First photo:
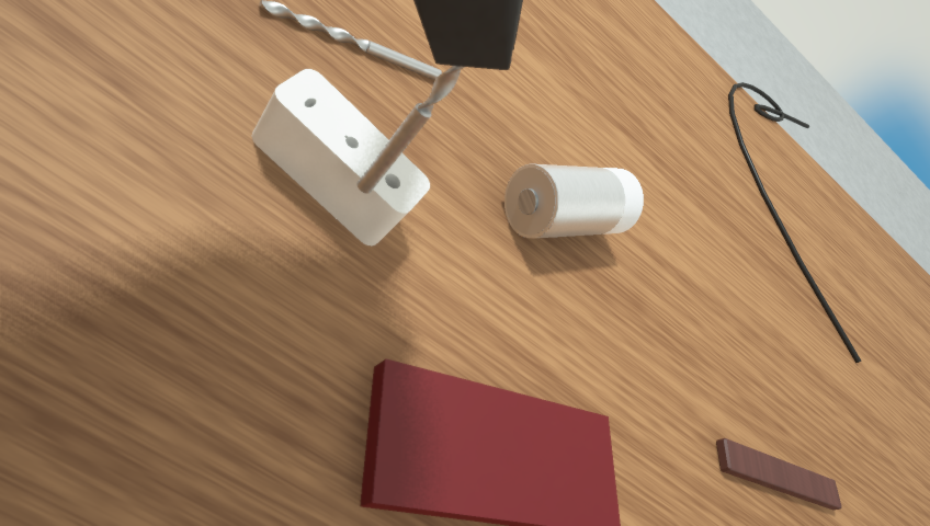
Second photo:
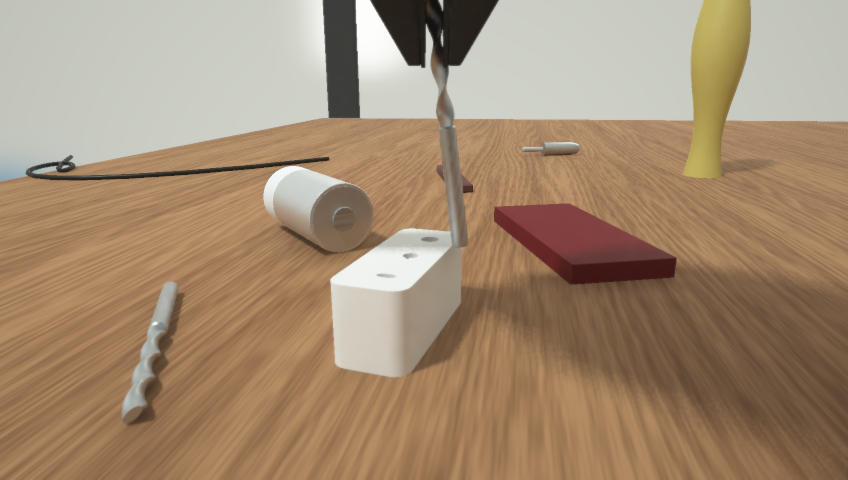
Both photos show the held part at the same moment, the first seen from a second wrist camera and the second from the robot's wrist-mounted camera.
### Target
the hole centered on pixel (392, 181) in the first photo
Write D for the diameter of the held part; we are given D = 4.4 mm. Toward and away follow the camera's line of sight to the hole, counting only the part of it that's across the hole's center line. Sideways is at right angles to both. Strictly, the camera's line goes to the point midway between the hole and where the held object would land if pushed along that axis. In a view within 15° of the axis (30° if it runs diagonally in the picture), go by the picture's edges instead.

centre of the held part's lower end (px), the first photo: (363, 187)
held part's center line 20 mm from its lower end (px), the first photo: (401, 138)
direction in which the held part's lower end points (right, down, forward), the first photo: [-0.57, 0.52, 0.63]
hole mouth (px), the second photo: (429, 239)
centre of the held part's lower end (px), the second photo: (460, 245)
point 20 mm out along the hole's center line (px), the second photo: (429, 165)
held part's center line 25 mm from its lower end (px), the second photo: (449, 149)
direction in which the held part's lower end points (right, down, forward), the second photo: [0.13, 0.95, 0.28]
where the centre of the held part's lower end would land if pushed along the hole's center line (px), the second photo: (460, 246)
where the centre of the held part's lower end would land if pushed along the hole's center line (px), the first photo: (363, 188)
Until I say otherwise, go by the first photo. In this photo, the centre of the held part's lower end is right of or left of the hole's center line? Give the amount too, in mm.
5 mm left
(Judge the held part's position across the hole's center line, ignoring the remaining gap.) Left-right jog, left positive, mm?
-5 mm
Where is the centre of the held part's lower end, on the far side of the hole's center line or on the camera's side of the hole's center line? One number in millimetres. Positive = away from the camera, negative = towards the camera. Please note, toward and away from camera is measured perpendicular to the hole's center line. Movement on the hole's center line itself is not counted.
-10
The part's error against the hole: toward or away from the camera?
Toward
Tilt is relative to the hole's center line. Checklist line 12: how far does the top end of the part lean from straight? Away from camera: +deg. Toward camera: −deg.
7°
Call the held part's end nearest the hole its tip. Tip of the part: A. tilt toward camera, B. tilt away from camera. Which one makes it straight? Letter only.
B
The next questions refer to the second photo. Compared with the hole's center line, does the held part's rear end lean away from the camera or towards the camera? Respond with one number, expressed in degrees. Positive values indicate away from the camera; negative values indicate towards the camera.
0
